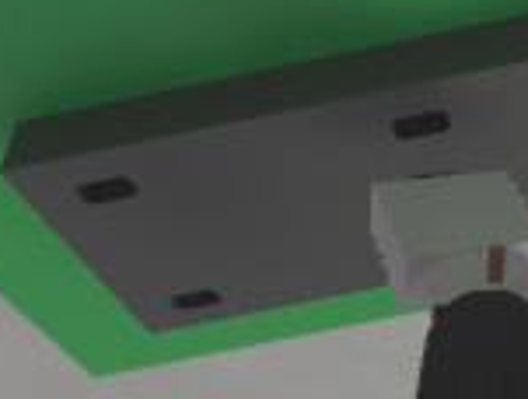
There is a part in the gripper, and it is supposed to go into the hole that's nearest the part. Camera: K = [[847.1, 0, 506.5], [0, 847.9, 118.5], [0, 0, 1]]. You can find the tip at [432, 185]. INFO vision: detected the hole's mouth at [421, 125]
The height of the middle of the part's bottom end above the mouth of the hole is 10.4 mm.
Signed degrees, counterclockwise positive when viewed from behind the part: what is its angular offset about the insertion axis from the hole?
-19
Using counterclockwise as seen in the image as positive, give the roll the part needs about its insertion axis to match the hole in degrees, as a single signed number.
19
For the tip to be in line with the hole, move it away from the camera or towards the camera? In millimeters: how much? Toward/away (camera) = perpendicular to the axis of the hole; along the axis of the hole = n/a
Towards, 4.3 mm
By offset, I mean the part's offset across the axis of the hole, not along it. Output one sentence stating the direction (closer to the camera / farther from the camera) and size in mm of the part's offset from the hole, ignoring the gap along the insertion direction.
The part is 4.3 mm farther from the camera.
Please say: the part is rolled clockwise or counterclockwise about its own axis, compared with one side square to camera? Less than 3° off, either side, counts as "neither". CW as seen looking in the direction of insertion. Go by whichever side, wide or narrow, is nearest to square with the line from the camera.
Clockwise
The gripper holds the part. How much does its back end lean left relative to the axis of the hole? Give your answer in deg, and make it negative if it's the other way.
-12
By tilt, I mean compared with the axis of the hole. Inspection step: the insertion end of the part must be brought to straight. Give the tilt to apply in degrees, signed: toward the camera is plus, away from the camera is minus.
17°
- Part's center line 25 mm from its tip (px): [476, 273]
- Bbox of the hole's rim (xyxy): [391, 110, 450, 139]
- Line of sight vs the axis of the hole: 46°
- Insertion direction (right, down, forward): [-0.14, -0.71, 0.69]
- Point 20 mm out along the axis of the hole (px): [429, 215]
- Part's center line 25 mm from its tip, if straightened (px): [444, 312]
